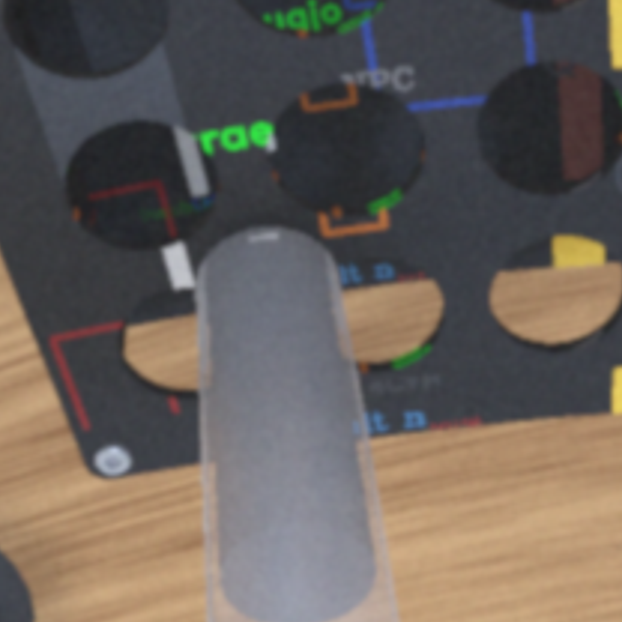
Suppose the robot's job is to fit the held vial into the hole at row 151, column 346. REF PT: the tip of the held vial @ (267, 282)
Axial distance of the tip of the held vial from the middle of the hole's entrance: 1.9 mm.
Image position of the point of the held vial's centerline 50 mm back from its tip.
(292, 514)

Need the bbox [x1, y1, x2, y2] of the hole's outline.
[267, 82, 425, 217]

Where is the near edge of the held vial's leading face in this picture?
(259, 230)

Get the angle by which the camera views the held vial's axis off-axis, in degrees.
34 degrees

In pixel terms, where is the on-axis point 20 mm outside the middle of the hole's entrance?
(360, 216)

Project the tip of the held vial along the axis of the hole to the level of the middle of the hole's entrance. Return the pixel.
(266, 275)

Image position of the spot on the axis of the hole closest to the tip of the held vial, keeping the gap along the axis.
(348, 157)

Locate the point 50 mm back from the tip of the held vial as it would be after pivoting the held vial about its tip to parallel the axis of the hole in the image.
(280, 503)

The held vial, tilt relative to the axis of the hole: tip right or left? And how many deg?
Left, 1 degree

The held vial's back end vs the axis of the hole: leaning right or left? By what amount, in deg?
Right, 1 degree

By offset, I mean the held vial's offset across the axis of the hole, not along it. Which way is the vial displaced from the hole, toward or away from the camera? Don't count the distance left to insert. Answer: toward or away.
away

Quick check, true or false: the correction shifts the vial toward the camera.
True

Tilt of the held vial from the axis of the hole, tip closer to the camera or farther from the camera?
Closer

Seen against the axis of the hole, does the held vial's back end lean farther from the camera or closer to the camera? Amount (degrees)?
Farther, 2 degrees
